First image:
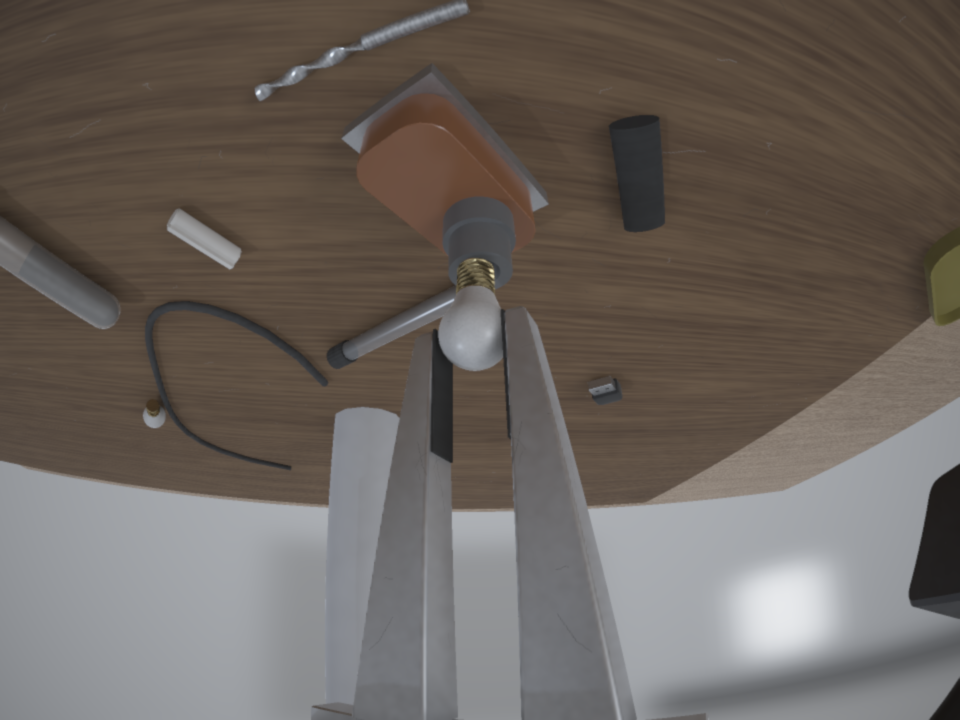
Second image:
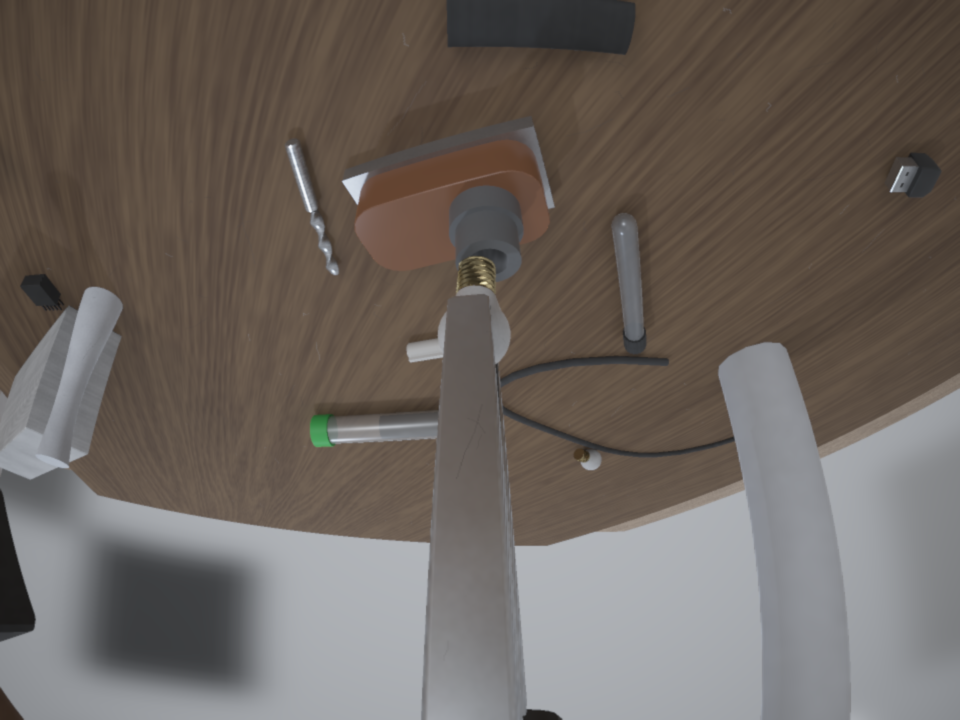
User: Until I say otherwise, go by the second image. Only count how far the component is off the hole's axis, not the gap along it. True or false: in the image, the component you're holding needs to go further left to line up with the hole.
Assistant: False
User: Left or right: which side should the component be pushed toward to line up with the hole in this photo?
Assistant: right
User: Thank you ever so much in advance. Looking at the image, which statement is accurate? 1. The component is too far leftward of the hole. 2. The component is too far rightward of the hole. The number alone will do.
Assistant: 1
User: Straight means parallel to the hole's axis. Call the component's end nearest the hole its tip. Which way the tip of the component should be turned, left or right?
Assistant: It should be turned to the left.
